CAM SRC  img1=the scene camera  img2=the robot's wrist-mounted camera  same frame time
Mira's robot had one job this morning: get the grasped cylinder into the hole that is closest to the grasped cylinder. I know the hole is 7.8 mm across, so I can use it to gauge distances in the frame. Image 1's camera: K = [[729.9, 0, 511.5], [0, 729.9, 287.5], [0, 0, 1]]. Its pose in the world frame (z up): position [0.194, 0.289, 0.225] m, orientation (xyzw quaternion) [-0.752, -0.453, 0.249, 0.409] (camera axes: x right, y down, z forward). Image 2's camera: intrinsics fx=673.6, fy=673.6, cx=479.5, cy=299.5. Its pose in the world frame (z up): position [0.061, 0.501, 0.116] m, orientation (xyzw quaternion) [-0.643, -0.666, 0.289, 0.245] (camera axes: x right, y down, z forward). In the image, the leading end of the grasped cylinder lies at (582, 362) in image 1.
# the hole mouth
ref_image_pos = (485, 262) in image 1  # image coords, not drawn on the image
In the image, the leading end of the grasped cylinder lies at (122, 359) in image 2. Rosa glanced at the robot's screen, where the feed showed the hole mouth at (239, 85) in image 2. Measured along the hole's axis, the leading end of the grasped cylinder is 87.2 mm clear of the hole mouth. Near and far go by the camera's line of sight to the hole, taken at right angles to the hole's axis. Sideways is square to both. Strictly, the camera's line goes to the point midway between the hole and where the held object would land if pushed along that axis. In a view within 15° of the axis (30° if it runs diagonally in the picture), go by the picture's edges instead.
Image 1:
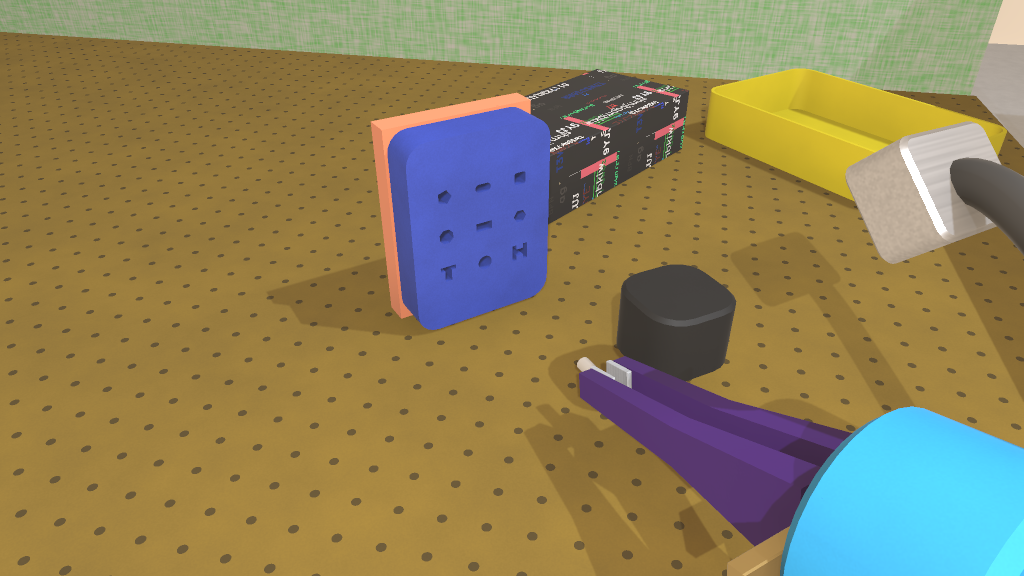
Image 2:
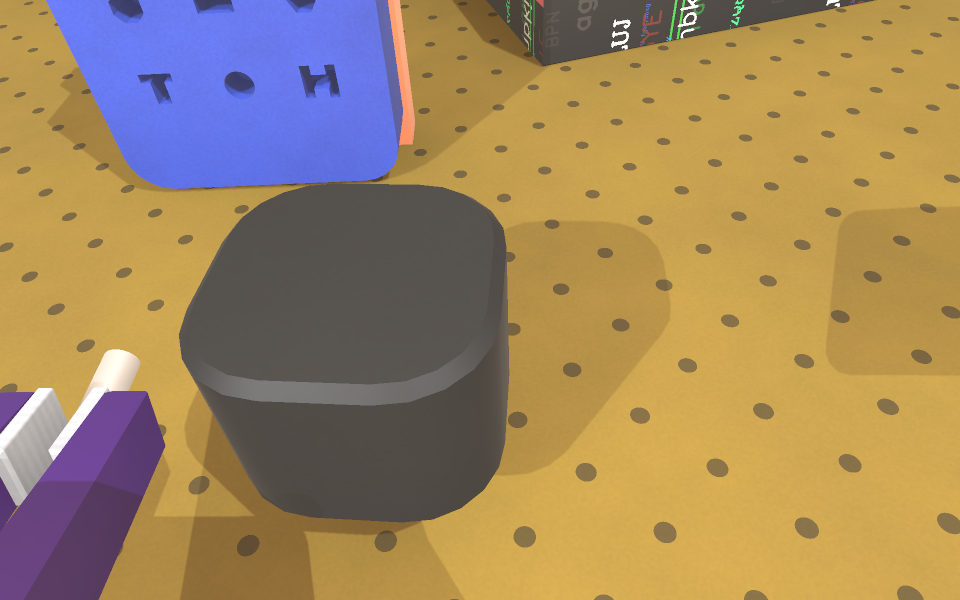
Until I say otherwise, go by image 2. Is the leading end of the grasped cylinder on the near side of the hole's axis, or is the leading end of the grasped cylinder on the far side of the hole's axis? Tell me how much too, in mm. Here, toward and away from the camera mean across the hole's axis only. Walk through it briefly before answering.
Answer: Image 2: leading end at (122, 359), hole at (239, 85)
Image 1: leading end at (582, 362), hole at (485, 262)
Let g be the gap along the axis, d the offset away from image 2's camera, and s the offset to the right in image 2
s ≈ 2.4 mm
In image 2 it looks 51.7 mm out along the axis: 0.54 g + 0.84 d - 0.01 s = 51.7
In image 1 it looks 4.6 mm across the axis (down is positive): 0.97 d - 0.24 s = 4.6
Solving: g = 87.5 mm, d = 5.3 mm
=> far side, 5.3 mm
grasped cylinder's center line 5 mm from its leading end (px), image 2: (111, 383)
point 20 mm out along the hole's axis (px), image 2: (219, 126)
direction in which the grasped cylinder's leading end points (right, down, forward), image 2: [0.01, -0.74, 0.67]
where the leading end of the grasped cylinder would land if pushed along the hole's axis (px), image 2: (241, 105)
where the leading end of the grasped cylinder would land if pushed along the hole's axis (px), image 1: (483, 272)
